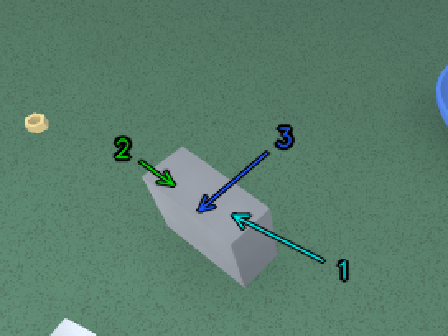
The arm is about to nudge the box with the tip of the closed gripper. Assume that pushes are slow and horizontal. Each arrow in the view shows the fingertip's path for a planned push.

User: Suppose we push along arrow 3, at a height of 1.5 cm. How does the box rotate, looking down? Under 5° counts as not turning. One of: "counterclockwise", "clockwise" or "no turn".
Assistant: counterclockwise
